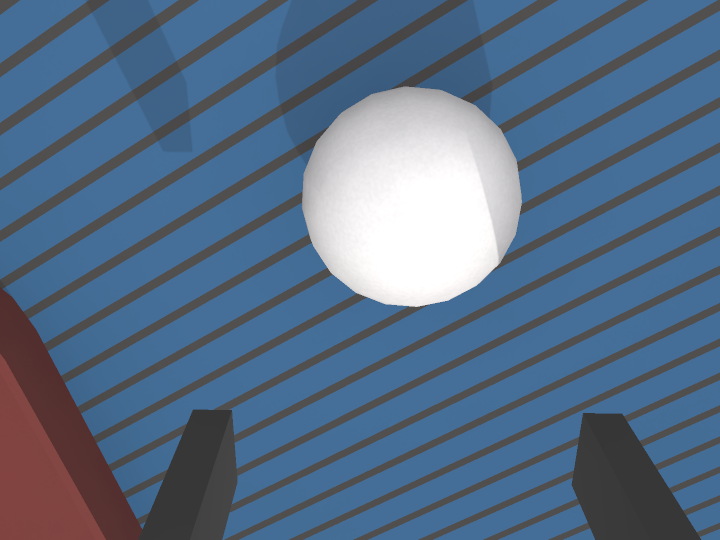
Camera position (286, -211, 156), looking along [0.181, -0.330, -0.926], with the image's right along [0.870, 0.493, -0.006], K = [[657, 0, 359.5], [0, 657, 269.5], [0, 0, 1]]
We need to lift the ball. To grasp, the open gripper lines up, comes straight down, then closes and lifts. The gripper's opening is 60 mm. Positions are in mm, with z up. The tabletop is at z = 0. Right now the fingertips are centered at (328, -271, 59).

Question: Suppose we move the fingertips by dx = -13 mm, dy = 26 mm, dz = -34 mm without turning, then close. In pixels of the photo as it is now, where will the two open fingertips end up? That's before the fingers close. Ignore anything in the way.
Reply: (265, 225) and (551, 228)

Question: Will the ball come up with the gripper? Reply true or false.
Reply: true
